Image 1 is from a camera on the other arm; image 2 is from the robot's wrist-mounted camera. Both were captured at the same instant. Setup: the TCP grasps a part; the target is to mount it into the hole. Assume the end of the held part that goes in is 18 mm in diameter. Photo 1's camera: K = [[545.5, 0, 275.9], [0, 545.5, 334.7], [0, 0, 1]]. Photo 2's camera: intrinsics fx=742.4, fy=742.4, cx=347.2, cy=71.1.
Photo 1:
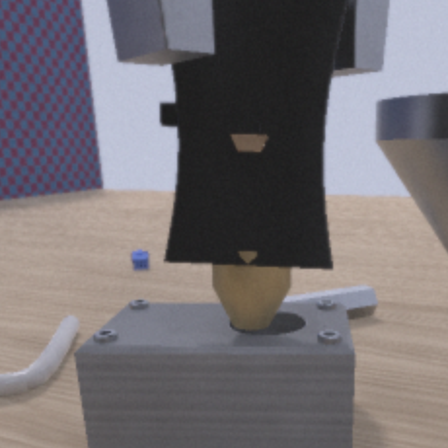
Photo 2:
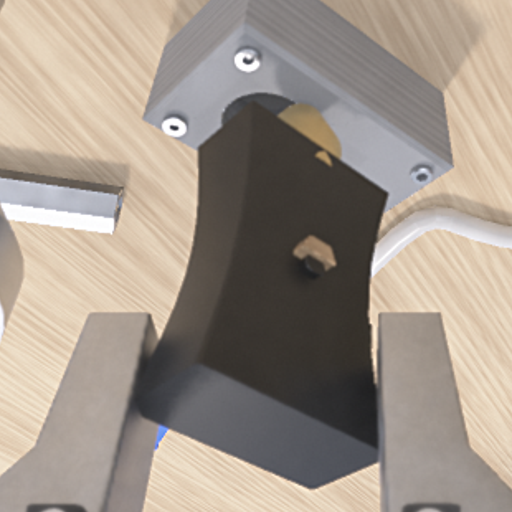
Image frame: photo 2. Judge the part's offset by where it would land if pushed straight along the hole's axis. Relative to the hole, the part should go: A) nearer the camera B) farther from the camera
B

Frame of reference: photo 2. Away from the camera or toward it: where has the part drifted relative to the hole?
Toward it

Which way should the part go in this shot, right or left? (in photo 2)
It should go left.

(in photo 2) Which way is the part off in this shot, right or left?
It's off to the right.

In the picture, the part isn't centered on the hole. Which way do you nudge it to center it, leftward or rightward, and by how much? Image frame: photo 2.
Leftward, 8.0 mm

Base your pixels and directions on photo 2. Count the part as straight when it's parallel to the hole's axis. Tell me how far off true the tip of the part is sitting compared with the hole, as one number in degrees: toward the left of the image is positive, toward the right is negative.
-2.5°
